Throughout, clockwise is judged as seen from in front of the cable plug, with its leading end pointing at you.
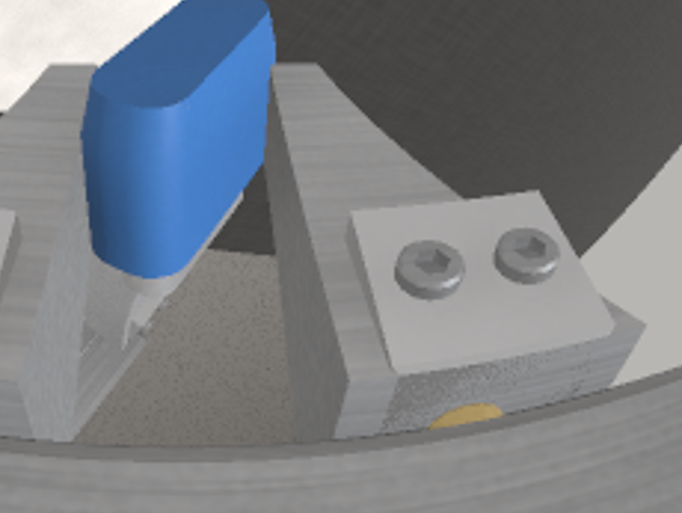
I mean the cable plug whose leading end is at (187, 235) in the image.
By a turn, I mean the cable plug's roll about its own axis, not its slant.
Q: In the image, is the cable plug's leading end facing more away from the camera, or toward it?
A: Away

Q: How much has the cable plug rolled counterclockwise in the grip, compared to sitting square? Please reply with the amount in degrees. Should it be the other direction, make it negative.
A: 28
